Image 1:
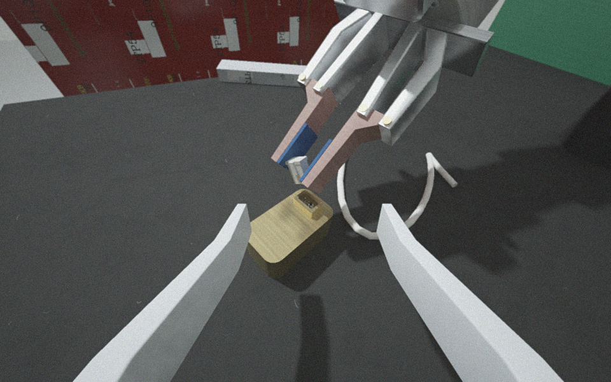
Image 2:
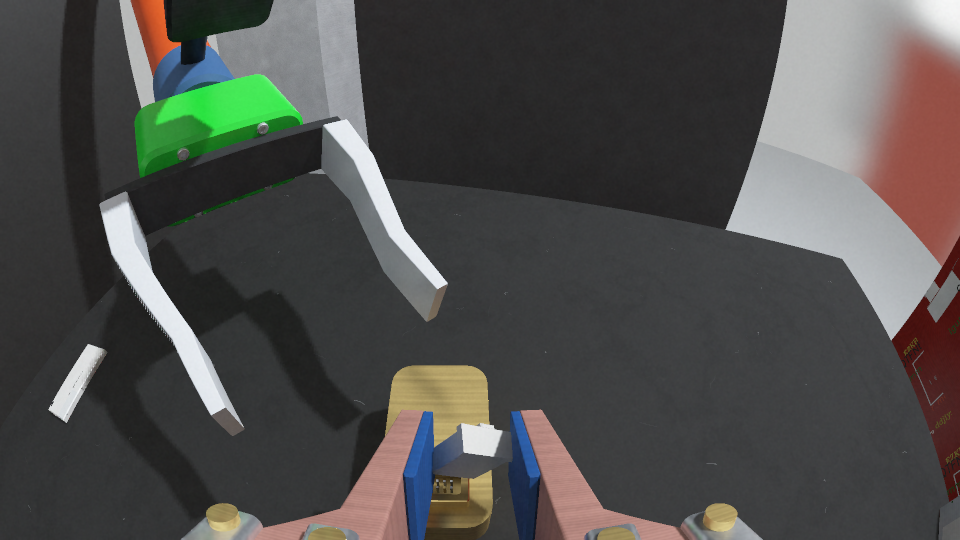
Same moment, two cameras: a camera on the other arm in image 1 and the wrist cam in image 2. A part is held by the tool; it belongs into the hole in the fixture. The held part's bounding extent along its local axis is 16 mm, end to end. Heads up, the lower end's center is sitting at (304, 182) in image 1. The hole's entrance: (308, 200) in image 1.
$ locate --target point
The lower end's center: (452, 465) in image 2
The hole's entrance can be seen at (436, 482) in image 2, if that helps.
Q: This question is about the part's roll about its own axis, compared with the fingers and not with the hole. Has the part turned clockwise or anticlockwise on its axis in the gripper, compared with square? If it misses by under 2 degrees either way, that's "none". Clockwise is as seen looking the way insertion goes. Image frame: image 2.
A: Anticlockwise
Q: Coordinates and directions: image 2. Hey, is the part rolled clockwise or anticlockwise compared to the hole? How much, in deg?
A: 5 degrees anticlockwise
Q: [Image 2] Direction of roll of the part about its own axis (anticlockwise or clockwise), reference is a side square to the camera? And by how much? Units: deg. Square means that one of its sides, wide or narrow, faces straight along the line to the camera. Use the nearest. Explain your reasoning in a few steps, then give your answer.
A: Across its lower end, its midline runs from (451, 453) to (452, 476)
Square to the camera, that would run from (445, 454) to (458, 475)
So it's rolled about 33° clockwise
So: 33 degrees clockwise
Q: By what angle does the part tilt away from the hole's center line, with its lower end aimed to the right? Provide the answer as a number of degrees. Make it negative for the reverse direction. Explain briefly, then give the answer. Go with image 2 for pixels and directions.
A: Lower end at (452, 465)
10 mm back along its center line: (474, 452)
If it were straight, that would be at (450, 450)
The difference has a component of 23.4 px to the right
At about 4.34 px/mm, that's 23.4 / 4.34 = 5.4 mm
Its top leans asin(5.4 / 10) = 33° that way, so its lower end points to the left
So: -33
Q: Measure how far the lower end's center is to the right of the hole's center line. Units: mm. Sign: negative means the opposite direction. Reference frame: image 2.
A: 4.9
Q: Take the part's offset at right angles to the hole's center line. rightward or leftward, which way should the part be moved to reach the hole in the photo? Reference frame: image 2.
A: leftward
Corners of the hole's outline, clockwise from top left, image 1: (297, 197), (305, 192), (318, 203), (311, 209)
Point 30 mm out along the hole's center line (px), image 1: (311, 169)
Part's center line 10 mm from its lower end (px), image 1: (299, 168)
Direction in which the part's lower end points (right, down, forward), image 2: [-0.55, 0.66, 0.51]
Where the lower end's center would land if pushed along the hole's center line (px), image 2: (454, 482)
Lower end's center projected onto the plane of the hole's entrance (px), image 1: (303, 196)
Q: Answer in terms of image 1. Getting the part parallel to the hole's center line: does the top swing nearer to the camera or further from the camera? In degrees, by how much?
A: 22 degrees nearer
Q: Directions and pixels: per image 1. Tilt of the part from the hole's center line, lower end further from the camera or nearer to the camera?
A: Nearer
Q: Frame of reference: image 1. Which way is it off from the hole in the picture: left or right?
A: Left
